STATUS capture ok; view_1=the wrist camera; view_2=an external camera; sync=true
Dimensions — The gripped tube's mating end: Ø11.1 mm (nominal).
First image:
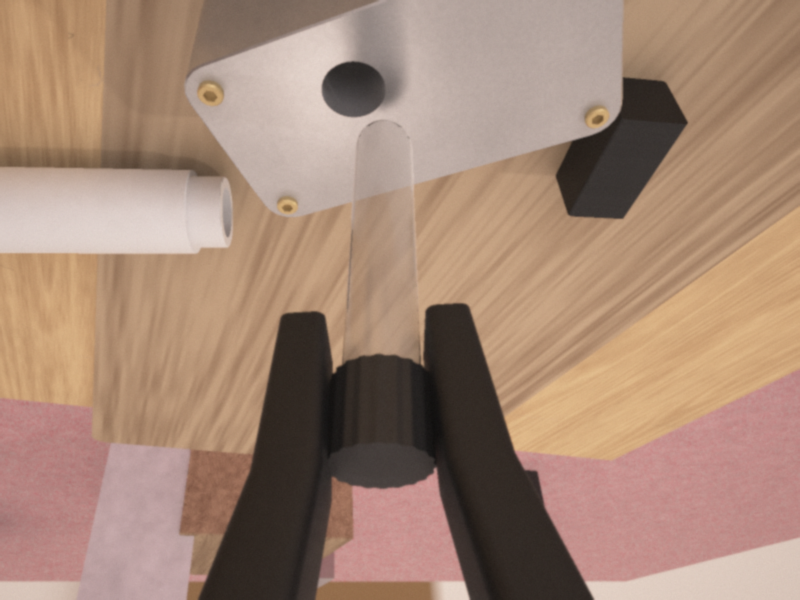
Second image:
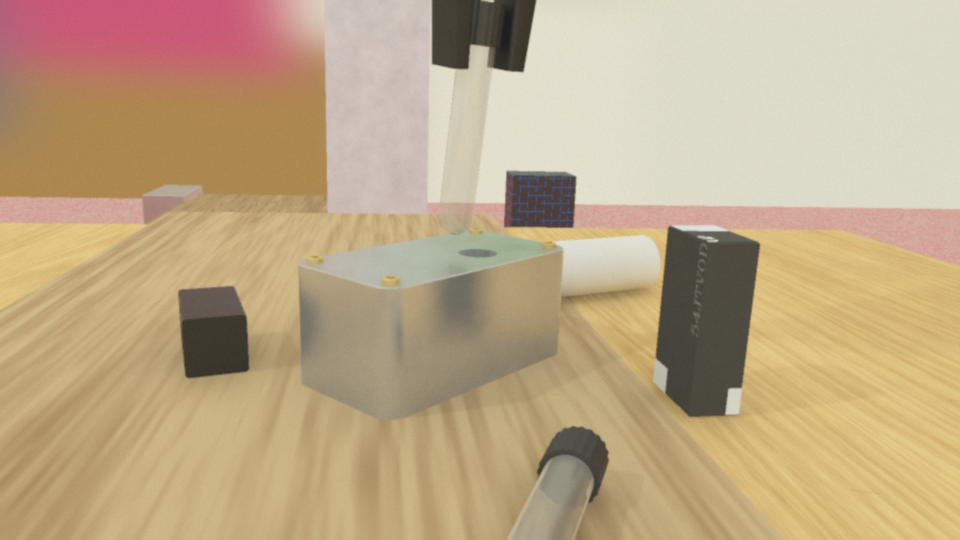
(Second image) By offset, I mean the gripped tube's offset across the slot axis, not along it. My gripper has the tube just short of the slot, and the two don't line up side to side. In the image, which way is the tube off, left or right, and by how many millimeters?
Left, 8.0 mm
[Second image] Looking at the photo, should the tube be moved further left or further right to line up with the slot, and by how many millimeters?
Further right, 8.0 mm
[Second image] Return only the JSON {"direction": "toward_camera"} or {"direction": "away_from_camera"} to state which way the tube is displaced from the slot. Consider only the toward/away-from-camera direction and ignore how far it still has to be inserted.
{"direction": "away_from_camera"}
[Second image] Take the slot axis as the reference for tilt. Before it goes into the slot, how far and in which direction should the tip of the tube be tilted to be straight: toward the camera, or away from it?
3° toward the camera
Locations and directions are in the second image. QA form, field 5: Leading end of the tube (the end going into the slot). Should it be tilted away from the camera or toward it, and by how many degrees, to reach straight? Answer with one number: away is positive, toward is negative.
-3°
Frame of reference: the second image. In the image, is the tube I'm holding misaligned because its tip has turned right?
No
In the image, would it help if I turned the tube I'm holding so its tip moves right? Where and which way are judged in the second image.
Yes
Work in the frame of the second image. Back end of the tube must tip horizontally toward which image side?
Left
